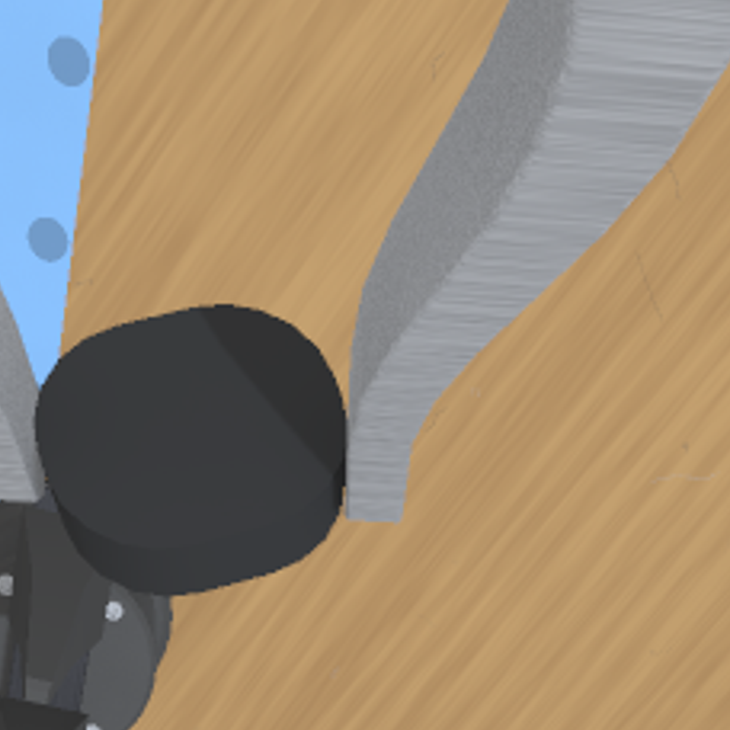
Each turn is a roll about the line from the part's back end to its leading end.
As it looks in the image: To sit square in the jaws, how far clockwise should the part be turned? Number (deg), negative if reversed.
20
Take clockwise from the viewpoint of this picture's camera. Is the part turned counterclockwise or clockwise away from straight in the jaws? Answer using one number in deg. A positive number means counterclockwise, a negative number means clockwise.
20
